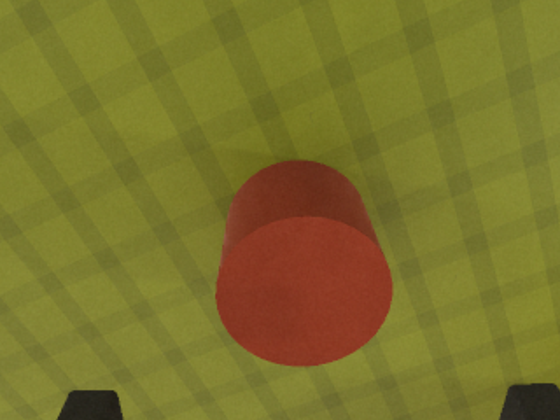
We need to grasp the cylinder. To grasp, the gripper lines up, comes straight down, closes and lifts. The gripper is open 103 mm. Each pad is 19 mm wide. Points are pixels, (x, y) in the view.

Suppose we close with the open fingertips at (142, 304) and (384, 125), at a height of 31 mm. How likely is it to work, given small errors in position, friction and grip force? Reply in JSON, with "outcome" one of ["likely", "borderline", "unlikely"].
{"outcome": "borderline"}
